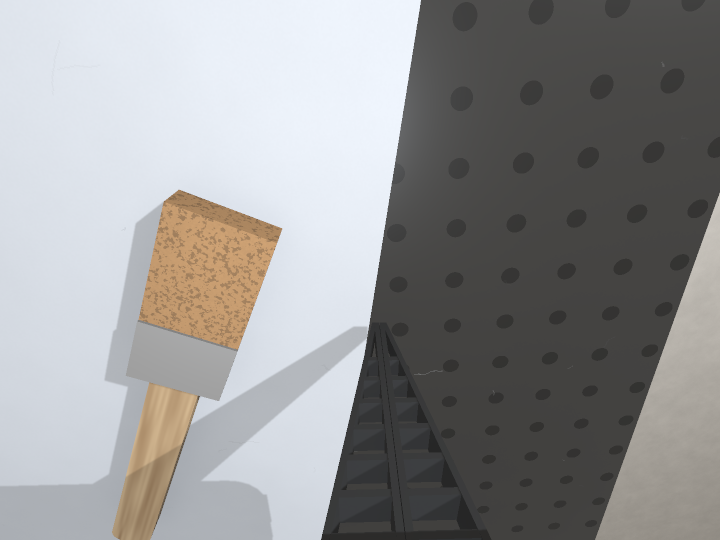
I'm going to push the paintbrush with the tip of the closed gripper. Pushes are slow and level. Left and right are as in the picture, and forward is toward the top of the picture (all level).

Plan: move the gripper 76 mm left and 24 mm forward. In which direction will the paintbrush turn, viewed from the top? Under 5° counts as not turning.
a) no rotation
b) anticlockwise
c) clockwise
b
